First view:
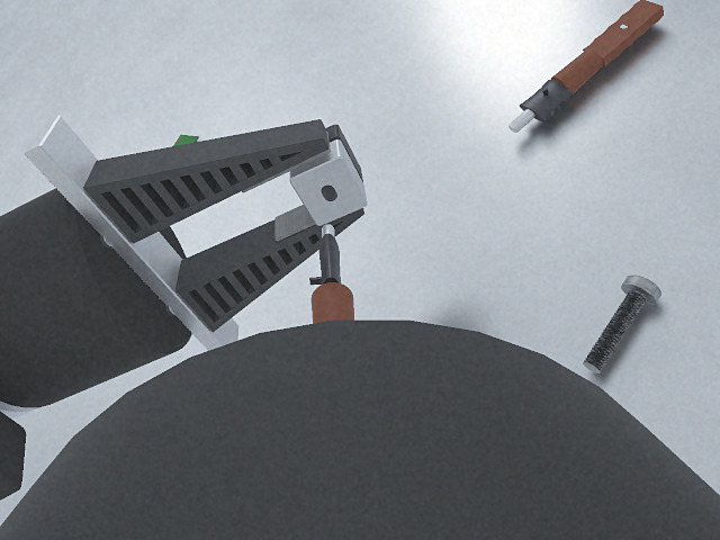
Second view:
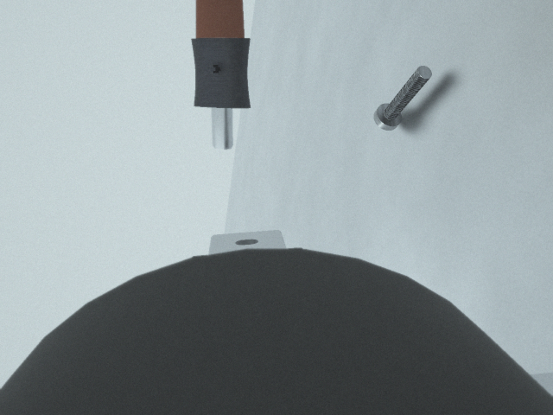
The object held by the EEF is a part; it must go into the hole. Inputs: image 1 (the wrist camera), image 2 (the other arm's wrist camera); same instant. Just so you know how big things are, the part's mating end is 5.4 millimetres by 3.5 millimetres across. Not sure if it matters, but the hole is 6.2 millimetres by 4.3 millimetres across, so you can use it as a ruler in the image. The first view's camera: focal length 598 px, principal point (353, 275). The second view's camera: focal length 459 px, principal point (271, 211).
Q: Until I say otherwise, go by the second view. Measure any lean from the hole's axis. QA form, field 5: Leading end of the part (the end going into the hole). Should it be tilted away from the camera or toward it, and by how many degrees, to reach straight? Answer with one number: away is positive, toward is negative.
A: -2°

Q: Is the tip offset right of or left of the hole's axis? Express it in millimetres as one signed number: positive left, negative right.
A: 4

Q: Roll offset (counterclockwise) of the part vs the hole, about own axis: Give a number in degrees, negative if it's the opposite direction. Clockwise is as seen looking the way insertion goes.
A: -22

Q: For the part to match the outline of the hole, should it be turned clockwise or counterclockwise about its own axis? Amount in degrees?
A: 22 degrees counterclockwise

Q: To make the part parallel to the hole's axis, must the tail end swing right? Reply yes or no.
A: no

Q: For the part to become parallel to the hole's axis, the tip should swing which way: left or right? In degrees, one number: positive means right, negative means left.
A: 3
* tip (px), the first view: (328, 230)
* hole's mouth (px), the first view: (329, 193)
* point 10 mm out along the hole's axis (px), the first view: (331, 211)
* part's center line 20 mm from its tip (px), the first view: (331, 281)
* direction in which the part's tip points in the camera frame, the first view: [-0.07, -0.69, 0.72]
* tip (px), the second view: (222, 148)
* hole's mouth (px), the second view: (246, 242)
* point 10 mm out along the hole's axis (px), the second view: (244, 206)
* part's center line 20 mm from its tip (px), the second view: (220, 65)
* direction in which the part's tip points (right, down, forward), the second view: [-0.01, 0.95, 0.30]
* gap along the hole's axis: 25 mm
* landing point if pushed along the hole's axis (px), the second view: (230, 242)
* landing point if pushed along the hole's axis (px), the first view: (324, 182)

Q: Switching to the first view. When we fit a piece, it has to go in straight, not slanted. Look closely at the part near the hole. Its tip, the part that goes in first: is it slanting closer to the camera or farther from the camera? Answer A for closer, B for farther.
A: A
